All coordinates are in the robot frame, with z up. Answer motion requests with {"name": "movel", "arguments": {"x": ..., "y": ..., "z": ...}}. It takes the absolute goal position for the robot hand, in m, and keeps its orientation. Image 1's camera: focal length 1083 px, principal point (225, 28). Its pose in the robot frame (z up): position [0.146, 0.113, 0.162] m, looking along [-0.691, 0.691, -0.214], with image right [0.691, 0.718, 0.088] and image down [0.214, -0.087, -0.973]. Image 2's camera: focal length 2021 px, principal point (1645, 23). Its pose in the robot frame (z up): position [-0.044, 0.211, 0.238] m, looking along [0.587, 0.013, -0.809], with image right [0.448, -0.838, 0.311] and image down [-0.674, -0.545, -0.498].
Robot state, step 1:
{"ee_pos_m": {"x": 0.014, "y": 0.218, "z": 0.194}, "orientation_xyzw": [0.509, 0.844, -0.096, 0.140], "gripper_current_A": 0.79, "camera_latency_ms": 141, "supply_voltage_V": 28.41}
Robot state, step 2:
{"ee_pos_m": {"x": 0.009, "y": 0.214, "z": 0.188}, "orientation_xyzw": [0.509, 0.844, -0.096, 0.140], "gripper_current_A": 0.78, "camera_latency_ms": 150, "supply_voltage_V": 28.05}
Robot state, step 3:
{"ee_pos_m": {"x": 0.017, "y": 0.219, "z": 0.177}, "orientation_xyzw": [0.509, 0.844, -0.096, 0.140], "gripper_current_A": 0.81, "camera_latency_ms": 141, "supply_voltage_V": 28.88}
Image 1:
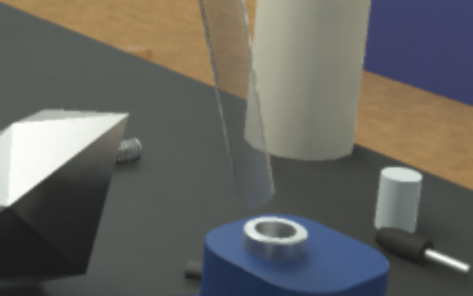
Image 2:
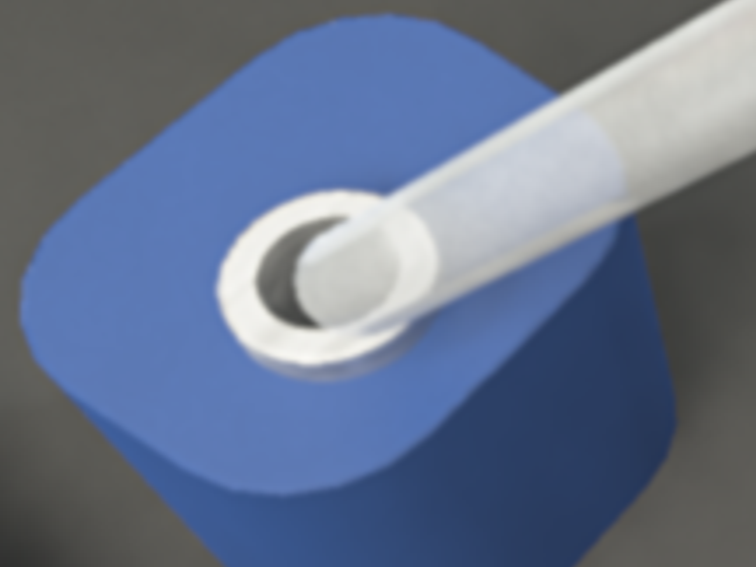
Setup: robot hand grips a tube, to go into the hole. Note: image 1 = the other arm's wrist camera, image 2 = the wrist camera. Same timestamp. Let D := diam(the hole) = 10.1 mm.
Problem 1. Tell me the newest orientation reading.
[0.509, 0.844, -0.096, 0.140]
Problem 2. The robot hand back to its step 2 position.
{"name": "movel", "arguments": {"x": 0.009, "y": 0.214, "z": 0.188}}
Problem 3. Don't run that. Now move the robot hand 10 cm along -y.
{"name": "movel", "arguments": {"x": 0.017, "y": 0.119, "z": 0.177}}
